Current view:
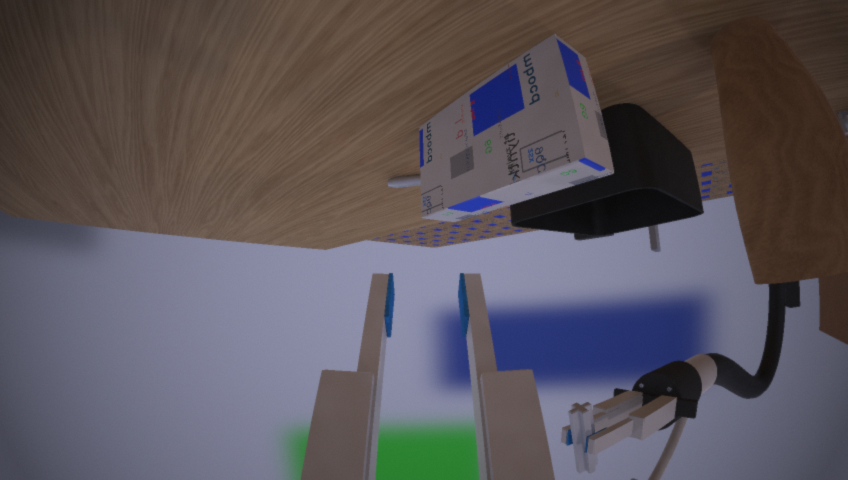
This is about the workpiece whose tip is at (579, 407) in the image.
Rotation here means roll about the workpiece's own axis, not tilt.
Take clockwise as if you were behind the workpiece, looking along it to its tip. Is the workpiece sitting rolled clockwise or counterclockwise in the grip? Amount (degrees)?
18.2 degrees counterclockwise
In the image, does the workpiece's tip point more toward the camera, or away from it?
toward
